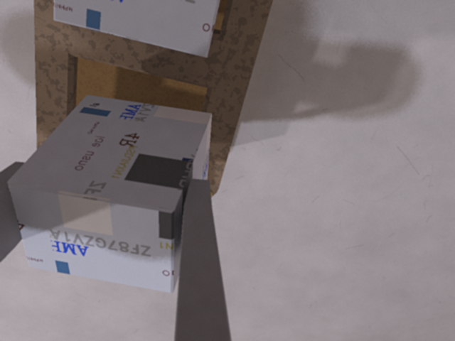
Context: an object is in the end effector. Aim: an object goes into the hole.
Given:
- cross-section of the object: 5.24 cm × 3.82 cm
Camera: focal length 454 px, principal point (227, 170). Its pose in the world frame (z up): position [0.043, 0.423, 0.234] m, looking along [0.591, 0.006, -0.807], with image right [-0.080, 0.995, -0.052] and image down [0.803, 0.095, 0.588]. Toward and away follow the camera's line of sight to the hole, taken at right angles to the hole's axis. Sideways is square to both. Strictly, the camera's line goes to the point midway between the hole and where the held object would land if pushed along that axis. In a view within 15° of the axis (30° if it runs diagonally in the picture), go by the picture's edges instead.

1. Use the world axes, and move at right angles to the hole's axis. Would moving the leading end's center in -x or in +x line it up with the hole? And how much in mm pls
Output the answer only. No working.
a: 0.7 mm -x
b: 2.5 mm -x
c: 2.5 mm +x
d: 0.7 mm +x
b
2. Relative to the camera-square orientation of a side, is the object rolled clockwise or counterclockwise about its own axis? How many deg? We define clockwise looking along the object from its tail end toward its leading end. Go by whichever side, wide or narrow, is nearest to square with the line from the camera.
Counterclockwise, 25°
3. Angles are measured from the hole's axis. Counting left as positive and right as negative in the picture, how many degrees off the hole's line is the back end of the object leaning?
6°
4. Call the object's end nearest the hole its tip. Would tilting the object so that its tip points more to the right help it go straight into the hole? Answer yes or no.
no
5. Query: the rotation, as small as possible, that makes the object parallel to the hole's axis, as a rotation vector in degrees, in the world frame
[-6, 0, 0]
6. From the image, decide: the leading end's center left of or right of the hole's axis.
Right
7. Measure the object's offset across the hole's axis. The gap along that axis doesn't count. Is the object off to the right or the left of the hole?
It's off to the right.
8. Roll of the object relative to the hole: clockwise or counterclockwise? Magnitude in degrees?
Counterclockwise, 9°
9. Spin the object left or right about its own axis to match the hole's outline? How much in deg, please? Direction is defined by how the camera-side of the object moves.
Right, 9°
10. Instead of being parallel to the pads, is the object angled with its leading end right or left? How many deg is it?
Right, 6°
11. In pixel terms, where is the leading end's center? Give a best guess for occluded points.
(150, 142)
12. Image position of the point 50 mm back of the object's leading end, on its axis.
(107, 218)
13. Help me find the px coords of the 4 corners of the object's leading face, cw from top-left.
(89, 96), (210, 113), (205, 184), (97, 167)
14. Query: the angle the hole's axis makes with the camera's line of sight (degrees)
33°
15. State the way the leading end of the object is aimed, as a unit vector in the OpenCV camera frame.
[0.15, -0.57, 0.80]
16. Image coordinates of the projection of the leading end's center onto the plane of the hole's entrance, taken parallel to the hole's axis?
(156, 124)
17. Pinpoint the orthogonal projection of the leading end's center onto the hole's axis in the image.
(127, 135)
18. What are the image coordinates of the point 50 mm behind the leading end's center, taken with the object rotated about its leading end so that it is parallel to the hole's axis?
(122, 220)
